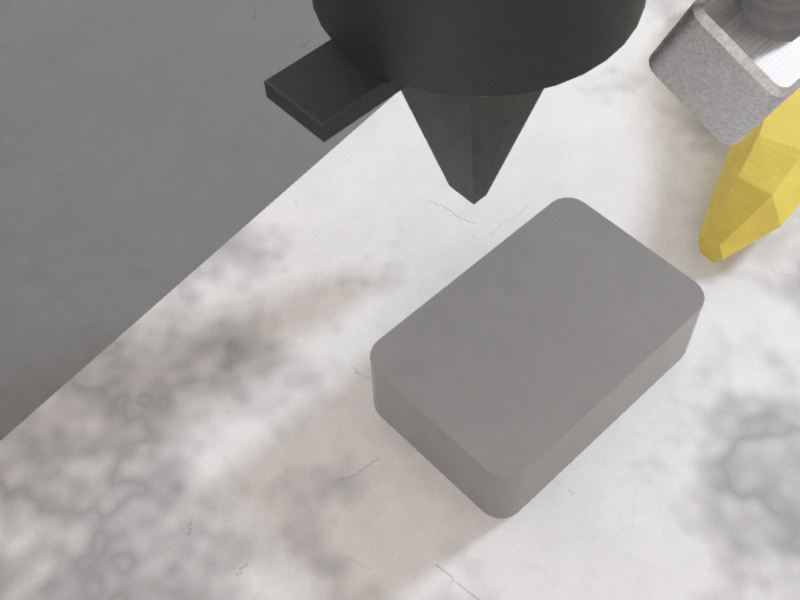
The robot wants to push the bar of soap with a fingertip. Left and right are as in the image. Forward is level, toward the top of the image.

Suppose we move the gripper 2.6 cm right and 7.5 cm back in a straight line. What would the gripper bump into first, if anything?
The bar of soap
